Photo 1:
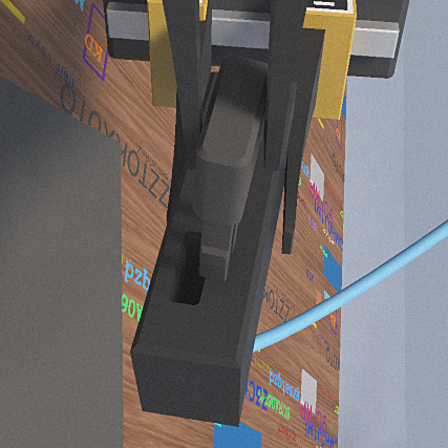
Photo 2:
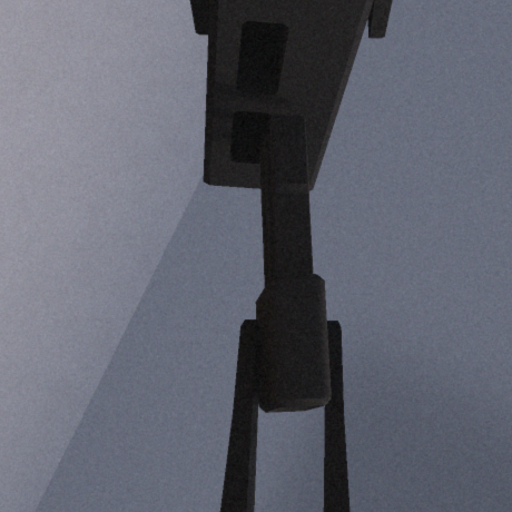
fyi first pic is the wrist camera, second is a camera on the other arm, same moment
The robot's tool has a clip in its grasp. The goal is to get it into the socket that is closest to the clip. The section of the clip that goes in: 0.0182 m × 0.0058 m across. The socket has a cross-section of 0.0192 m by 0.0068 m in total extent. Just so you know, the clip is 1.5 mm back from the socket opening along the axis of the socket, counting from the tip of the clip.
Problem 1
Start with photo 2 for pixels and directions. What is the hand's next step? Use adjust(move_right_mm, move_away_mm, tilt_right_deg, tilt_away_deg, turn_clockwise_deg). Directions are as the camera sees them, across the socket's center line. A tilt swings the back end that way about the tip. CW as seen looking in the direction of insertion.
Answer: adjust(-5.4, 5.2, -5, -8, -2)
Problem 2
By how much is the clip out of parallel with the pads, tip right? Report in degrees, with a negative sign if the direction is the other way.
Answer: -4
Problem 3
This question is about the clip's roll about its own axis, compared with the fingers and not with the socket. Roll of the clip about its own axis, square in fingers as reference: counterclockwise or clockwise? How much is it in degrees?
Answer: 12° clockwise
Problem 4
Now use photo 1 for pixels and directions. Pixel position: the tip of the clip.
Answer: [220, 245]
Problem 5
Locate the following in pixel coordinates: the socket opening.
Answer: [192, 266]
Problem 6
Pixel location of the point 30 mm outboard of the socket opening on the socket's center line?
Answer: [186, 169]
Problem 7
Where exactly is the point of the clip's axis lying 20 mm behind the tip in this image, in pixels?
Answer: [226, 195]
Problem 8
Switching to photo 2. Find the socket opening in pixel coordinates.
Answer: [250, 139]
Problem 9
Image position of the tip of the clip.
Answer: [281, 133]
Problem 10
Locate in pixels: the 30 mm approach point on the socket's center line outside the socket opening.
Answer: [241, 299]
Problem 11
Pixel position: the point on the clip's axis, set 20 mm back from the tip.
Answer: [286, 245]
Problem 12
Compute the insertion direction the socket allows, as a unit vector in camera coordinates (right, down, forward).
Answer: [0.02, -0.90, 0.43]
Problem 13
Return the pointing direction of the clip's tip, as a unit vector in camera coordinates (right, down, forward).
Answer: [-0.05, -0.96, 0.29]
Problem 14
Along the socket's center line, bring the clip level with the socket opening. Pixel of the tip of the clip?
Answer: [281, 126]
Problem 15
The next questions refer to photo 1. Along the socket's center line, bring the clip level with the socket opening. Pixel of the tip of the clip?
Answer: [220, 250]
